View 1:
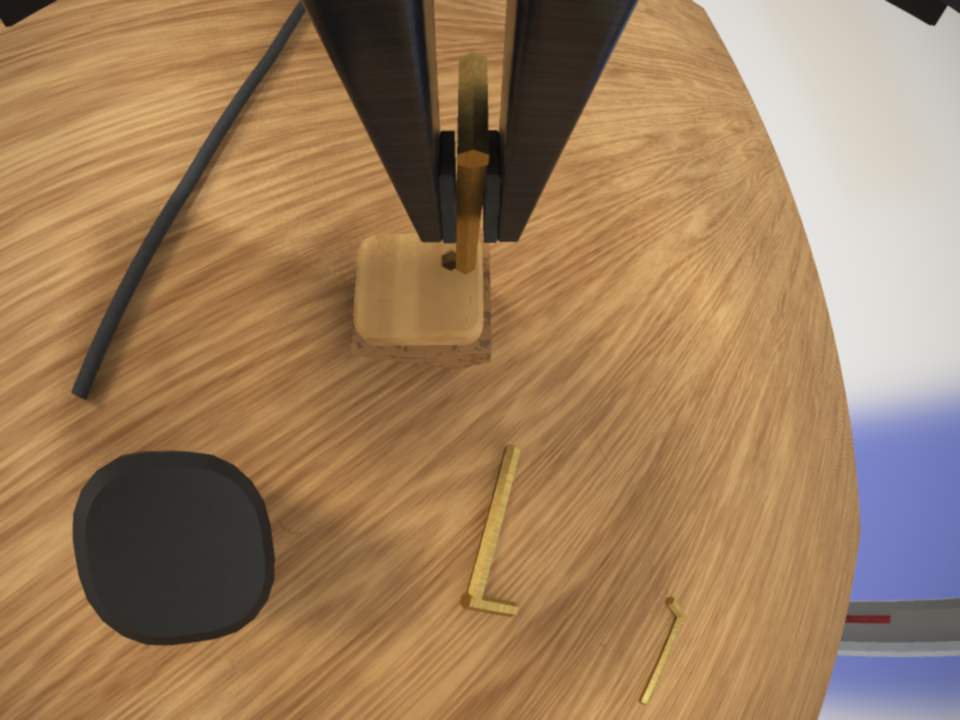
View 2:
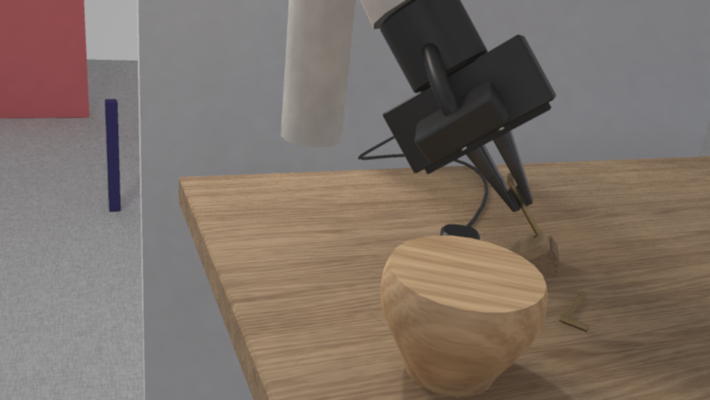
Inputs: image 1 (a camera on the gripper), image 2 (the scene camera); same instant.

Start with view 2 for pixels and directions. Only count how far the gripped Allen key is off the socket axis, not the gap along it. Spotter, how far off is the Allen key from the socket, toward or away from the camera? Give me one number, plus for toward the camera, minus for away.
+3 mm
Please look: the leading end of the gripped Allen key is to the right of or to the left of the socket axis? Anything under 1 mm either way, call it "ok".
Right
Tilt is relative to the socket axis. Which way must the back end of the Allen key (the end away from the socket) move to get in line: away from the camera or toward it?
Away from the camera
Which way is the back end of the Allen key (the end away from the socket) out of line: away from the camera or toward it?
Toward it
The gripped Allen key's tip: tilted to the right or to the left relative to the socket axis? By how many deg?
1 degree left
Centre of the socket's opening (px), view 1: (451, 260)
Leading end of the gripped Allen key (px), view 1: (465, 264)
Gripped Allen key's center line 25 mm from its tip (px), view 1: (468, 219)
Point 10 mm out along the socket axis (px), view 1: (449, 243)
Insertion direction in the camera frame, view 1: [-0.03, 0.19, 0.98]
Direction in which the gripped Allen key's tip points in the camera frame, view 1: [-0.06, 0.16, 0.99]
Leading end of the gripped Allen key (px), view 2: (537, 232)
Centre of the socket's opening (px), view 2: (535, 236)
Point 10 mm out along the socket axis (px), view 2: (529, 226)
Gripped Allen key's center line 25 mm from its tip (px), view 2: (524, 208)
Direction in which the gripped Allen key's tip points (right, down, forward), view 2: [0.51, 0.83, 0.23]
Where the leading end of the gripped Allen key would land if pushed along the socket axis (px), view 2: (539, 235)
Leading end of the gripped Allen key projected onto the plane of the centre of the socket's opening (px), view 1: (465, 269)
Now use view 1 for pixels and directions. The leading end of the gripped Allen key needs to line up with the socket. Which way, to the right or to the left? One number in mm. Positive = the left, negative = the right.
3
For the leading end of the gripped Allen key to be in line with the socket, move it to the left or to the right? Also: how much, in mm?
3 mm left
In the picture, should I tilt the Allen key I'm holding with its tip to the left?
No
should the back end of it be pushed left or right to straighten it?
left
